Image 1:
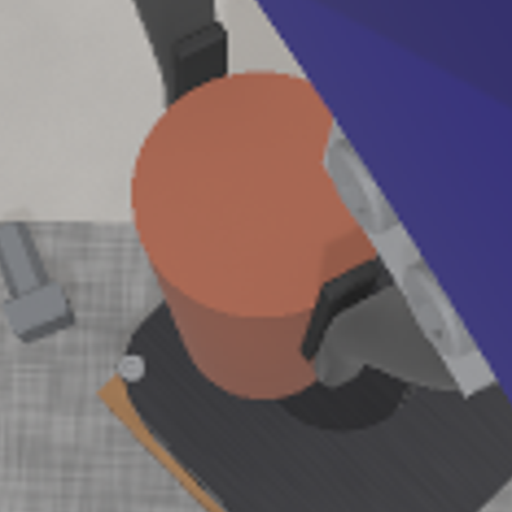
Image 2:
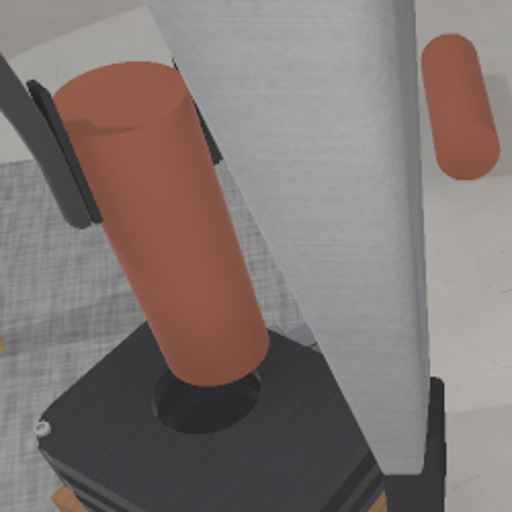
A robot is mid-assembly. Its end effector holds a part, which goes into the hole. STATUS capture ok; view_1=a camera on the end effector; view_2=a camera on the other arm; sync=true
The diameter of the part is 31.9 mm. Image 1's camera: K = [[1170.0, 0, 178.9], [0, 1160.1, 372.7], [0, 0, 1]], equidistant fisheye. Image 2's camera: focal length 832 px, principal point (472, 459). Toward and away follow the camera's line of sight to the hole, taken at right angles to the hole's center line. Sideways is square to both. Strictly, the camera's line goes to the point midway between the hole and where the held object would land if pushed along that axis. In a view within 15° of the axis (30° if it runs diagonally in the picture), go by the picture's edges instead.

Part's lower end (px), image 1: (263, 317)
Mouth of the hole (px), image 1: (340, 348)
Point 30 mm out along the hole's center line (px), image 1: (356, 314)
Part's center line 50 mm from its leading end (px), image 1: (262, 255)
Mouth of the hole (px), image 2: (206, 391)
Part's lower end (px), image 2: (218, 348)
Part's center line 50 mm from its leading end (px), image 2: (165, 215)
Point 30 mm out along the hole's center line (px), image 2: (178, 321)
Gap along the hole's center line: 2 mm
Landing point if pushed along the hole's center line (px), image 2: (220, 353)
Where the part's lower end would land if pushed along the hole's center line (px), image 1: (263, 320)

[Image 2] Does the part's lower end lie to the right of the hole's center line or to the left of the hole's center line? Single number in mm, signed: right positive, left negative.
8

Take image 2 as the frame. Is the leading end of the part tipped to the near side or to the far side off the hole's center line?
Near side

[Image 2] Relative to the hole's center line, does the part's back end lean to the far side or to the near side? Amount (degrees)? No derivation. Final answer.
Far side, 2°

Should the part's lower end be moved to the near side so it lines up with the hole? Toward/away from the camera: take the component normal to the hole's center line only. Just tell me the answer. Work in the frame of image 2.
Yes

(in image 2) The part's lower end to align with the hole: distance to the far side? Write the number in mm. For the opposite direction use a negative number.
-14

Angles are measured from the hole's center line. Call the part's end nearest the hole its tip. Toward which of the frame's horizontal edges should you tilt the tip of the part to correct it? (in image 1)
Toward the bottom edge
